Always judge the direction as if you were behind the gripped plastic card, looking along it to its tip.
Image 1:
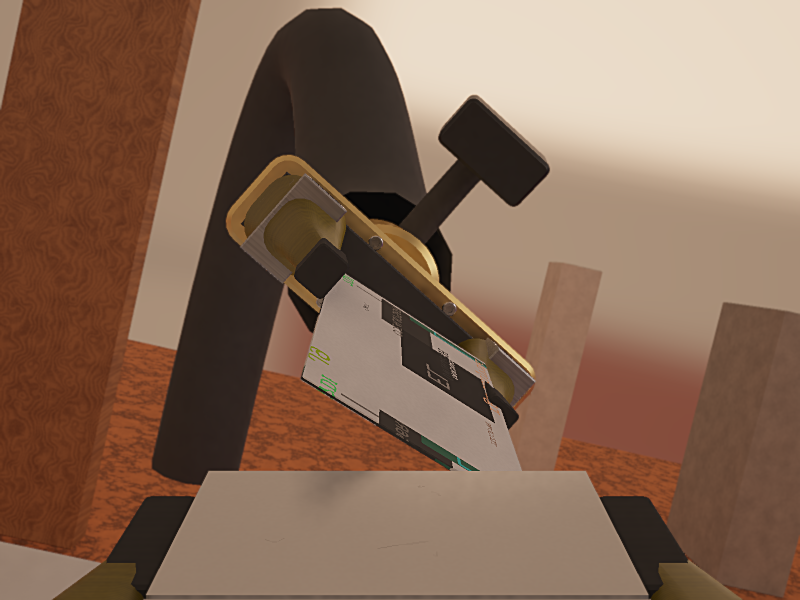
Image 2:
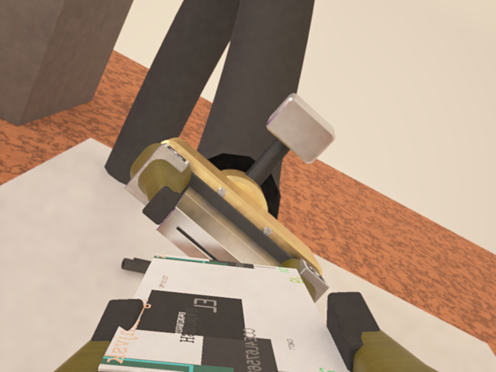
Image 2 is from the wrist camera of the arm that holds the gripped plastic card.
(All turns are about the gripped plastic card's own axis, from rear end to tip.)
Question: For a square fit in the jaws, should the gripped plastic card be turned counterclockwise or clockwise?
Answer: counterclockwise
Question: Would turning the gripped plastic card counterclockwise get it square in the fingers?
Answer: yes
